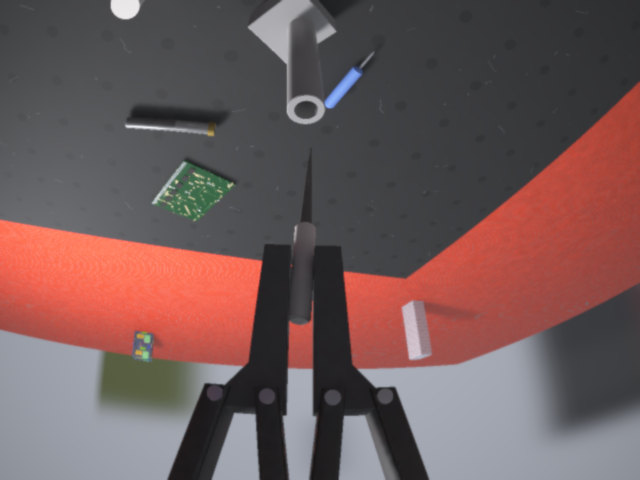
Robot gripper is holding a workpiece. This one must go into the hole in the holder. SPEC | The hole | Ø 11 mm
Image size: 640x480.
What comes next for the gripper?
Tilt the workpiece's back end 5 deg right and 5 deg away from the camera, pivoting on its tip. Move the workpiece 19.4 mm towards the camera. Then guide it straight in.
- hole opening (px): (306, 110)
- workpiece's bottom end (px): (311, 148)
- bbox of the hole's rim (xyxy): [294, 100, 318, 119]
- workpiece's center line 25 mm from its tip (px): (308, 185)
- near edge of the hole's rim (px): (305, 100)
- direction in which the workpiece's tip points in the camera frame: [0.04, -0.82, 0.58]
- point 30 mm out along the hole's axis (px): (308, 156)
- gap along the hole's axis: 5.7 mm
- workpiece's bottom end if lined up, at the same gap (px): (306, 118)
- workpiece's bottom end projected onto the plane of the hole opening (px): (310, 140)
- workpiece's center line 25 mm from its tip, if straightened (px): (313, 188)
